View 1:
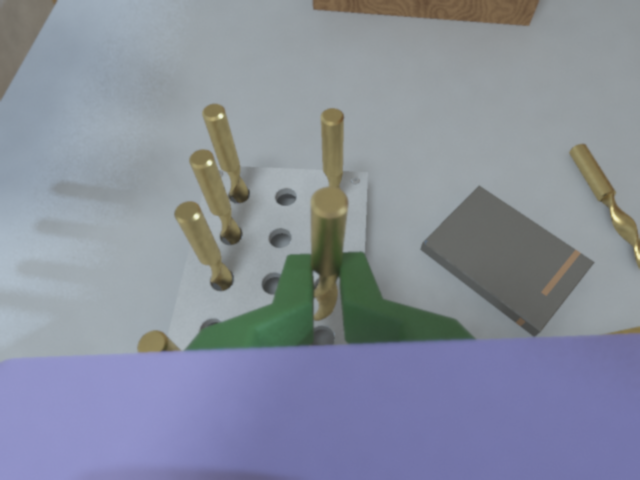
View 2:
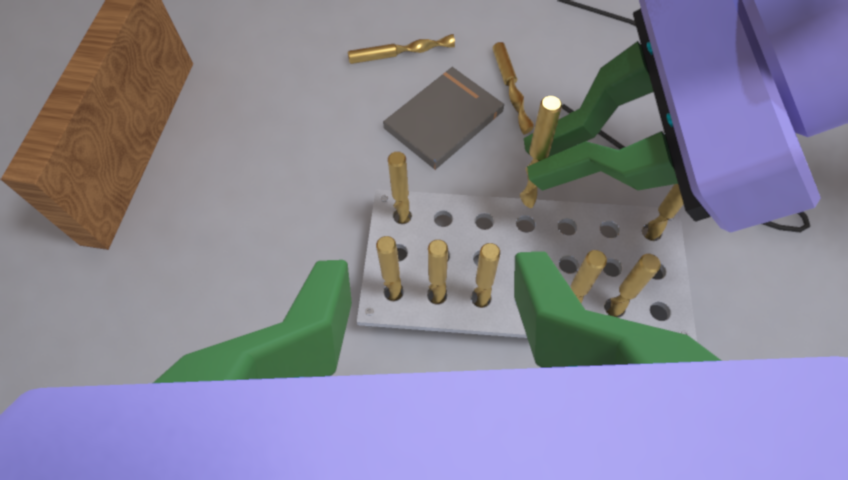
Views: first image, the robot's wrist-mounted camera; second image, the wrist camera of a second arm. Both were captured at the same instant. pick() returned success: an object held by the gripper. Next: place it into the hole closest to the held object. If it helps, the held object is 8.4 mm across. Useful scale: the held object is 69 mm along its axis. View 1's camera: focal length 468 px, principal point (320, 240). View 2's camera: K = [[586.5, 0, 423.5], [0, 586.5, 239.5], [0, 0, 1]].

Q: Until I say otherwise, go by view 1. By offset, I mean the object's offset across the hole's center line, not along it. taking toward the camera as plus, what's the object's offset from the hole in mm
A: -2.2 mm
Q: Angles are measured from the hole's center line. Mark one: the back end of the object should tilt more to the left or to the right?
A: left
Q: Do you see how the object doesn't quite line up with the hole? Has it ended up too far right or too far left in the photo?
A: It's ended up too far right.
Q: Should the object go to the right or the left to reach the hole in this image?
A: The left
